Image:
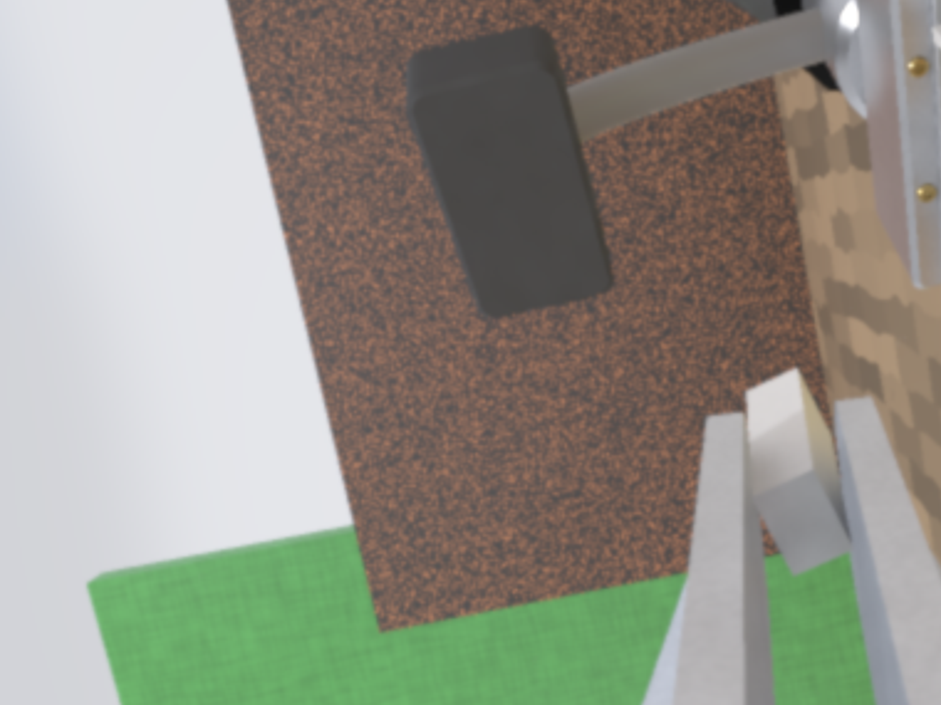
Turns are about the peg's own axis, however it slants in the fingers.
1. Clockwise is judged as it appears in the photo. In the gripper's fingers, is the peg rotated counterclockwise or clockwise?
Counterclockwise

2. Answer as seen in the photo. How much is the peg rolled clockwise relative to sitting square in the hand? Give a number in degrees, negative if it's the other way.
-19

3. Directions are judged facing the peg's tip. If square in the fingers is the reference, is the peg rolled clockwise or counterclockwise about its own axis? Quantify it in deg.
19° clockwise

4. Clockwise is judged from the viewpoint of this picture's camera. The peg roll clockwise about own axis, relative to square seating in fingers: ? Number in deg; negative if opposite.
-19
